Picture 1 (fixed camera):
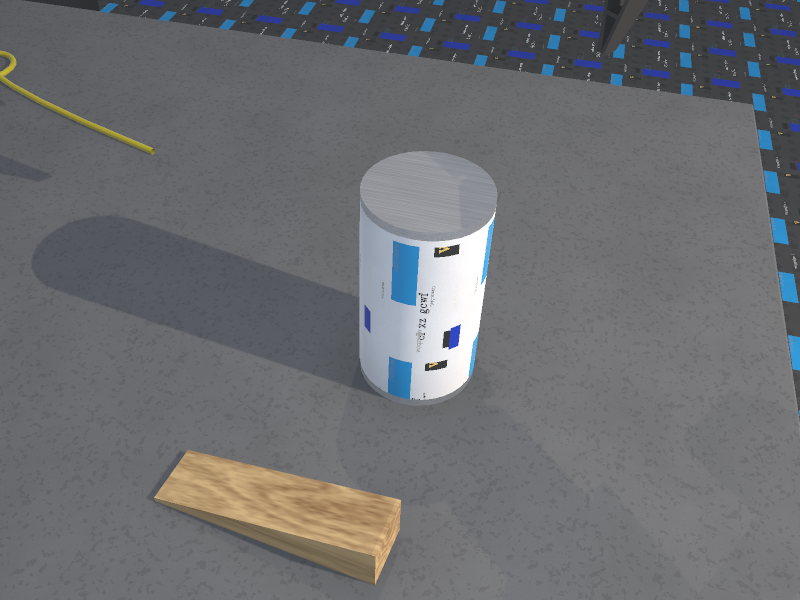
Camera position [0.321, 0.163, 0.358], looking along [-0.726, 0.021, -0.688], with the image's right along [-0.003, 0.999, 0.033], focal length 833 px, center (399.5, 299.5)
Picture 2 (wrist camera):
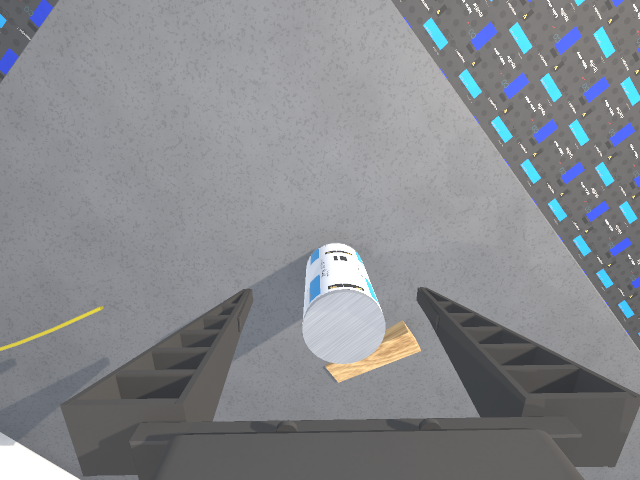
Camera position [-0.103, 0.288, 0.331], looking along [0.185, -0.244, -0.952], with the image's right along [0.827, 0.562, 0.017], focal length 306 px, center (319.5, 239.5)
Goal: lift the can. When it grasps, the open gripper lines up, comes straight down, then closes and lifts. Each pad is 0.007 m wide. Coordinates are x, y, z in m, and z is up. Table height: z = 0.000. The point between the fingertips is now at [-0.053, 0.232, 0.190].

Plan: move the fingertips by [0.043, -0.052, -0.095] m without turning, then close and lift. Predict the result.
It's held firmly, and lifts cleanly.

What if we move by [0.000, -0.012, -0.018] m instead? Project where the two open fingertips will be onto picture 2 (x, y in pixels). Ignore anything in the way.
[248, 295] and [393, 294]

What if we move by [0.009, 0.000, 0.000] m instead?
[267, 303] and [429, 302]
